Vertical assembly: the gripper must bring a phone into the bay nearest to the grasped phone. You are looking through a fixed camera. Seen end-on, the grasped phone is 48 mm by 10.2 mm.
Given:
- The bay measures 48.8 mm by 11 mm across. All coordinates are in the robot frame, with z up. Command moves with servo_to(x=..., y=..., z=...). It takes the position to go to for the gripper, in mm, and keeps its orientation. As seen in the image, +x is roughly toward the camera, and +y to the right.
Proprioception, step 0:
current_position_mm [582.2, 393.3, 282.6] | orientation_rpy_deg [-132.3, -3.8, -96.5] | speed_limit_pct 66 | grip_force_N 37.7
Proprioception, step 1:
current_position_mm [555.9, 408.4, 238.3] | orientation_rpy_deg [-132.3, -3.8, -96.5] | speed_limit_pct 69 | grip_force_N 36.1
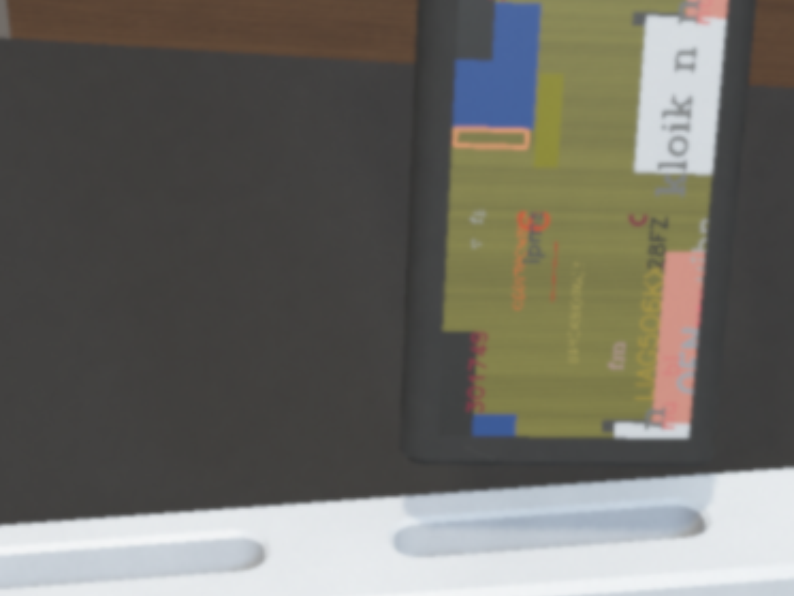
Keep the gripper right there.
servo_to(x=555.9, y=408.4, z=238.3)
